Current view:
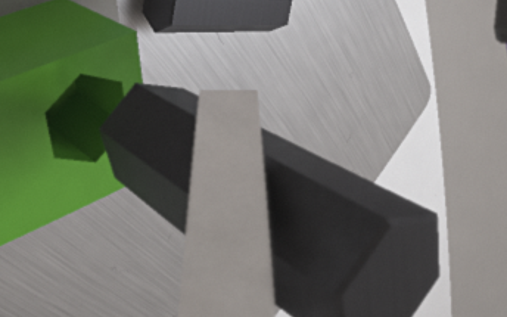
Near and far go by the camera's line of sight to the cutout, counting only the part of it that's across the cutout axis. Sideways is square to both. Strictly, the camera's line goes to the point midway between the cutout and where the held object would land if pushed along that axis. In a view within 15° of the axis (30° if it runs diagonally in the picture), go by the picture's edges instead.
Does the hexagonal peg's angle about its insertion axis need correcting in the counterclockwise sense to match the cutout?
No.
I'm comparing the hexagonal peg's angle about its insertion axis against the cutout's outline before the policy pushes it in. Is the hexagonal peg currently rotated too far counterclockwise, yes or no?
Yes.
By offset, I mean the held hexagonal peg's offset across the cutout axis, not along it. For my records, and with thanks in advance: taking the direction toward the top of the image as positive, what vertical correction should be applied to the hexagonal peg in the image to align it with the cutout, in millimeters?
-6 mm
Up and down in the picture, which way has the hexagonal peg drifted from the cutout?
Up
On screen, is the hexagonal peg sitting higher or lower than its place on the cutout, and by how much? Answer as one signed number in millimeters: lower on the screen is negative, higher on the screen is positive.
+6 mm
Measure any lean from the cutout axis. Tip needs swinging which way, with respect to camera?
Toward the camera.
